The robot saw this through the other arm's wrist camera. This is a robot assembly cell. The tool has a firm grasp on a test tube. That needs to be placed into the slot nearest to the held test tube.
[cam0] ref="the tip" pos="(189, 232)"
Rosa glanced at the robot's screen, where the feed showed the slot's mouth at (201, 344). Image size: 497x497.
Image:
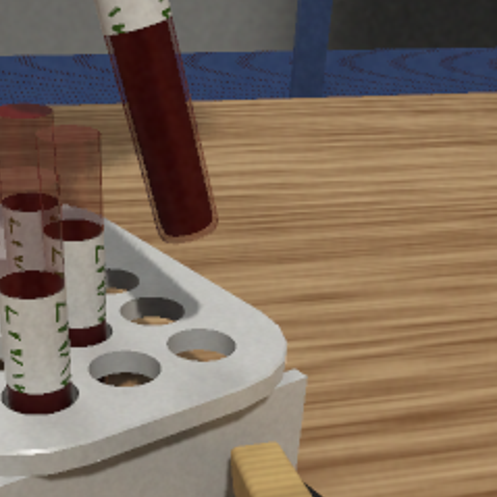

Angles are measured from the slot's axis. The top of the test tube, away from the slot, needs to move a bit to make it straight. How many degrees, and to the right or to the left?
15.4° to the right
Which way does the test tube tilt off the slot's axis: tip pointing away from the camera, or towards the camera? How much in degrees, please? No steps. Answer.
towards, 0.9°
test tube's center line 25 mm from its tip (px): (142, 44)
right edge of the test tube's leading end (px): (216, 225)
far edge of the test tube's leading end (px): (190, 222)
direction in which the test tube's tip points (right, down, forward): [0.24, 0.80, 0.55]
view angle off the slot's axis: 62.1°
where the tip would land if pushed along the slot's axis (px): (186, 346)
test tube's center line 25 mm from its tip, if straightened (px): (195, 39)
